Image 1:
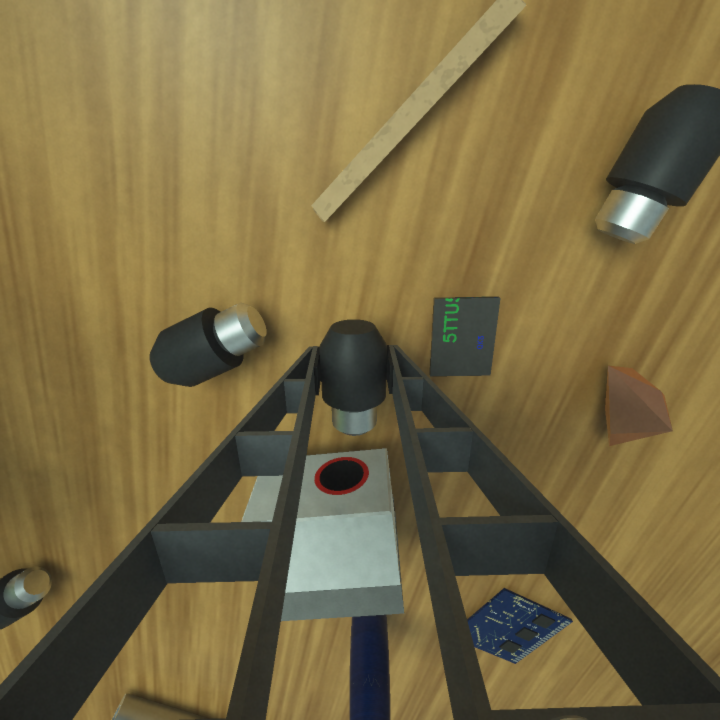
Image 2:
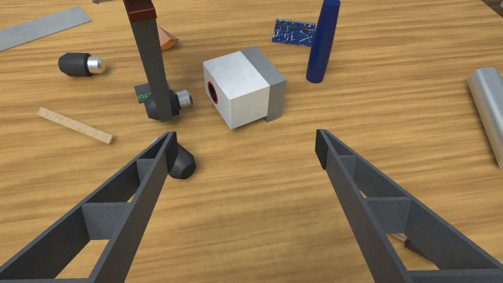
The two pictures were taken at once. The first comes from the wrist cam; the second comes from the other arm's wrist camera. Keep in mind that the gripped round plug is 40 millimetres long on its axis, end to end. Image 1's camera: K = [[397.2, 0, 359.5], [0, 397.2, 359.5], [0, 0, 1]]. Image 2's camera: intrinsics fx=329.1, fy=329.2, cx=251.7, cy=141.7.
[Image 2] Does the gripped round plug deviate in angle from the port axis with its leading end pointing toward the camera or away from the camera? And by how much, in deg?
toward, 5 deg
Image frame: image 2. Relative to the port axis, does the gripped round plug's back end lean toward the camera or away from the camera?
away
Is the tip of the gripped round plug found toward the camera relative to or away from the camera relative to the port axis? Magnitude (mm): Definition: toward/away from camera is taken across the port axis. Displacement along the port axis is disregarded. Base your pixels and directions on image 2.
away, 8.8 mm
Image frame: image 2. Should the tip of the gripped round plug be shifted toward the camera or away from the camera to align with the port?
toward
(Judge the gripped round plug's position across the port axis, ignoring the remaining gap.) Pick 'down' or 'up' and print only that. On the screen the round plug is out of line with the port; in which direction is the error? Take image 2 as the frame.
up
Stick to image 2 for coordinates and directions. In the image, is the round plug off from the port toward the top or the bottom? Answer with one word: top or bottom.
top
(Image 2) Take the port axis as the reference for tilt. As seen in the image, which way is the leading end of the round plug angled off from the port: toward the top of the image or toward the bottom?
bottom
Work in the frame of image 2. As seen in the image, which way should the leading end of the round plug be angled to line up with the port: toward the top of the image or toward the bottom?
top
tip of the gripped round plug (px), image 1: [354, 426]
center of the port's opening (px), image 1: [341, 474]
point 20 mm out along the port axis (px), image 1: [333, 432]
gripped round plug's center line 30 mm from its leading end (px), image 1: [353, 353]
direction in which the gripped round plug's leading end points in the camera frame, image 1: [0.01, 0.91, 0.42]
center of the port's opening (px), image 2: [212, 92]
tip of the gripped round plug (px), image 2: [191, 98]
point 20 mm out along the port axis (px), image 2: [191, 99]
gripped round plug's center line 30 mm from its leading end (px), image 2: [157, 106]
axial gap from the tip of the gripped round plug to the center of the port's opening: 18.0 mm
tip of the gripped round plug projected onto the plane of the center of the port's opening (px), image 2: [209, 92]
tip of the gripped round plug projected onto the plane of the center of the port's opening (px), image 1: [360, 464]
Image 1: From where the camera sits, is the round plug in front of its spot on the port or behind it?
behind
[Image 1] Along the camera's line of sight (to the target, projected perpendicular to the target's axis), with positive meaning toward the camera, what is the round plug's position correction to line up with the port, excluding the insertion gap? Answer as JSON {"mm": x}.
{"mm": 4.0}
